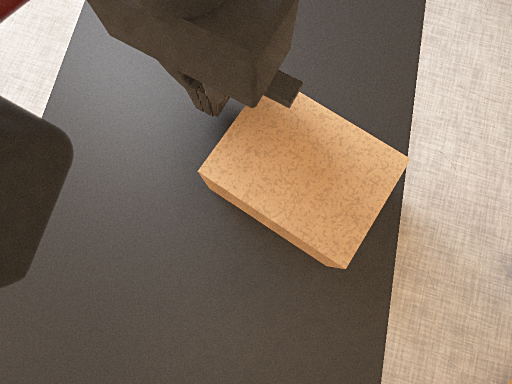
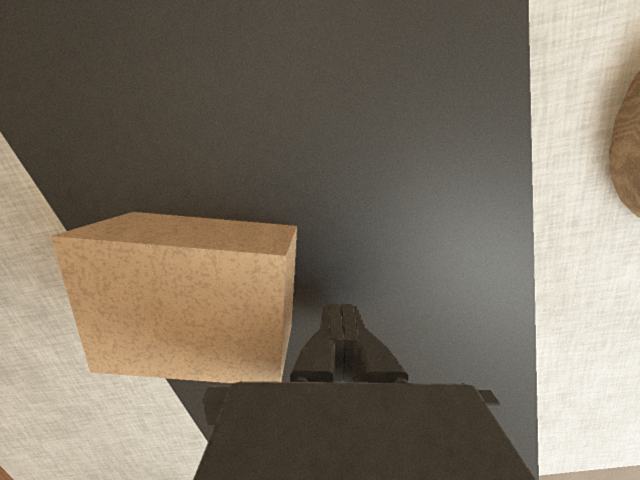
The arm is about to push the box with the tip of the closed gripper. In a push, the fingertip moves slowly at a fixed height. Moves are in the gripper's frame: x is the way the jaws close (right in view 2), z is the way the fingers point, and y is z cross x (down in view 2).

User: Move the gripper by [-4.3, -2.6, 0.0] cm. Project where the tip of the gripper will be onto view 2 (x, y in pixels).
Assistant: [259, 280]

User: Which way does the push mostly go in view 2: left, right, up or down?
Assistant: left

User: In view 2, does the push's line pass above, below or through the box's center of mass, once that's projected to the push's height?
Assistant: Above it

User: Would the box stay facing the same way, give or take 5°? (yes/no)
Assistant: no
